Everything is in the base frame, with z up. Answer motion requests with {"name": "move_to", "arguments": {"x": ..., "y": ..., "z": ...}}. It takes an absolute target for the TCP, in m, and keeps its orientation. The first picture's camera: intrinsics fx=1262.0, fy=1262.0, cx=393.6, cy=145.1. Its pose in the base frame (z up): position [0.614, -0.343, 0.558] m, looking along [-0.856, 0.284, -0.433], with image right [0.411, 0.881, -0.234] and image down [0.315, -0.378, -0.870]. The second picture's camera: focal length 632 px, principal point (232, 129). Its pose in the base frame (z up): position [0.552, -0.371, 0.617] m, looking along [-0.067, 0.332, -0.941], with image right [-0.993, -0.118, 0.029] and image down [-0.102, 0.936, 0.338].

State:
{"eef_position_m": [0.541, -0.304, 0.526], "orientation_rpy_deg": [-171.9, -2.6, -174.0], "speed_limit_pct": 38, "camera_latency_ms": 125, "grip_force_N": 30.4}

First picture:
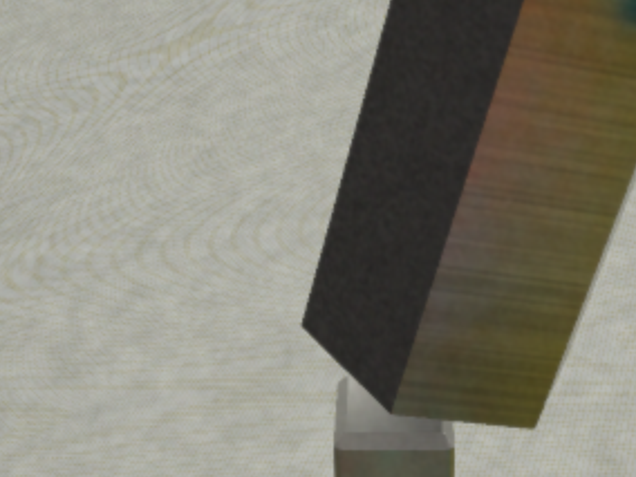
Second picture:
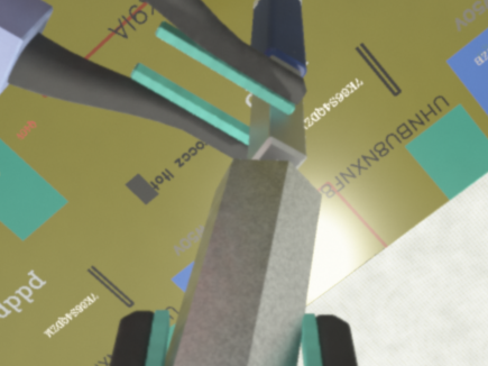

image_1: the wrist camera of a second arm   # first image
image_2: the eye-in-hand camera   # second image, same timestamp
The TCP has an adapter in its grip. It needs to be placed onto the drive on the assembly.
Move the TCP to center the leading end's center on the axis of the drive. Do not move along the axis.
{"name": "move_to", "arguments": {"x": 0.540, "y": -0.307, "z": 0.527}}
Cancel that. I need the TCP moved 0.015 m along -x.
{"name": "move_to", "arguments": {"x": 0.526, "y": -0.304, "z": 0.526}}
